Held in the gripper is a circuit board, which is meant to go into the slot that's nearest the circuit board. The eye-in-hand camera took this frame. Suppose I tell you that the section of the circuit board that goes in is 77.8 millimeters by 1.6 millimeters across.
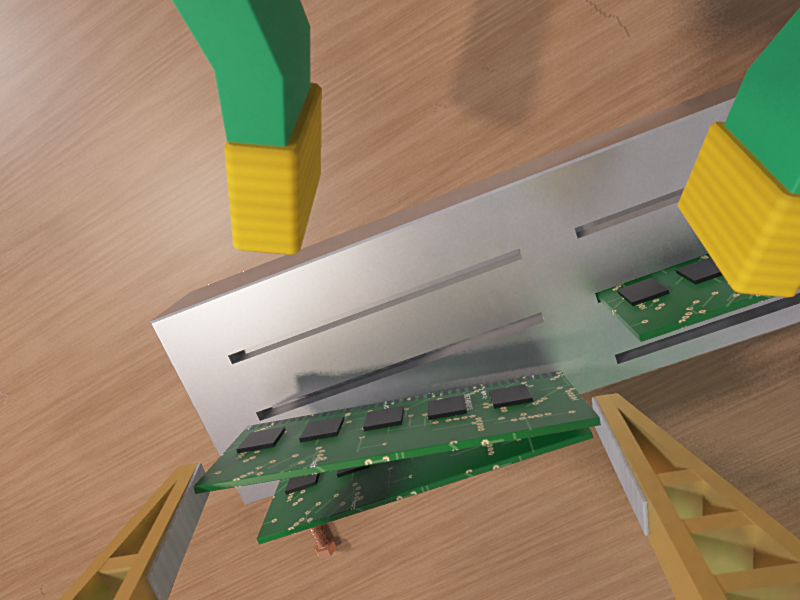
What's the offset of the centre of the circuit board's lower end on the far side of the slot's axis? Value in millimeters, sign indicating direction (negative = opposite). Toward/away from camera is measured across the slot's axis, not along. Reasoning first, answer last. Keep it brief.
Leading end at (401, 401), slot at (395, 368)
Gap along the axis ≈ 9.2 mm
Pushed straight in, it lands at (402, 386)
Its miss has a component of 17.0 px to the far side
Scale that way ≈ 3.59 px/mm
Offset = 17.0 / 3.59 = 4.7 mm
So: +4.7

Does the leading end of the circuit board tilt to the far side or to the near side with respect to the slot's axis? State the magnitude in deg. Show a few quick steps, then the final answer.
Leading end at (401, 401)
30 mm back along its center line: (394, 445)
If it were straight, that would be at (396, 466)
The difference has a component of 20.6 px to the near side
At about 4.5 px/mm, that's 20.6 / 4.5 = 4.6 mm
Its rear end leans asin(4.6 / 30) = 9° that way, so its leading end points to the far side
So: Far side, 9°

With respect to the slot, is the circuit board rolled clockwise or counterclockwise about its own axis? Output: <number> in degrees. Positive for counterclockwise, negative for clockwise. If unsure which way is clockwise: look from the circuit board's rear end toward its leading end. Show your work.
Across its leading end, its midline runs from (255, 427) to (552, 374)
Matched to the slot, that would run from (262, 451) to (546, 349)
So it's rolled about 10° clockwise
So: -10

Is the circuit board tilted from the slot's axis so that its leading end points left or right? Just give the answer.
Right
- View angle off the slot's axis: 22°
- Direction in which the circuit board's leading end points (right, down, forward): [0.05, -0.12, 0.99]
